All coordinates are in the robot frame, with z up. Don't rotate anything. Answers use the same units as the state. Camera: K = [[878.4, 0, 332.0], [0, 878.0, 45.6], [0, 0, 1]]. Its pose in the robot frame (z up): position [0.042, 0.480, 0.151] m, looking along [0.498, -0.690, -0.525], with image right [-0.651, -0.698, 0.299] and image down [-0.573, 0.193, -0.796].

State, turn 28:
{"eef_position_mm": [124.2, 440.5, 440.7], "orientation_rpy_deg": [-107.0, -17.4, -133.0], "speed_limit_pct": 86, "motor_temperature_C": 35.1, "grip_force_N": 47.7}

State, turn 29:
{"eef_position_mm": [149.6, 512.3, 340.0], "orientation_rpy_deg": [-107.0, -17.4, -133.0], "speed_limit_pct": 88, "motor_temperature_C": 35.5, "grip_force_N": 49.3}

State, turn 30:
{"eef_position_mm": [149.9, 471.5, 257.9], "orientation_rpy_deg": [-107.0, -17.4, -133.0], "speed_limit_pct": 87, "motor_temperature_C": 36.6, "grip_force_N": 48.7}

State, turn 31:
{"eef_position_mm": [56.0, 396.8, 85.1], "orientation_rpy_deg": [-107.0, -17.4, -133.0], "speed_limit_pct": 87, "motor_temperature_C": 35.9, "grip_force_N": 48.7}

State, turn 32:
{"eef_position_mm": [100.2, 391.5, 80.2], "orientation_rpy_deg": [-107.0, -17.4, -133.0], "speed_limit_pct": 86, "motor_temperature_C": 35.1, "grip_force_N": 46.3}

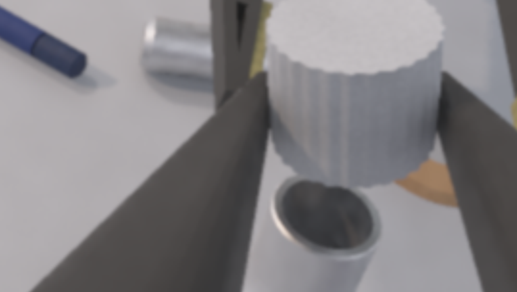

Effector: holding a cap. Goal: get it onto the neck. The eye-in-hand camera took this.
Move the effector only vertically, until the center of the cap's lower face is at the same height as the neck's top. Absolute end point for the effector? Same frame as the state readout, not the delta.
[100.2, 391.5, 69.0]
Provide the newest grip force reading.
46.3 N
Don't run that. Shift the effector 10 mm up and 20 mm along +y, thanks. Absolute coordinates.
[100.2, 411.5, 90.2]
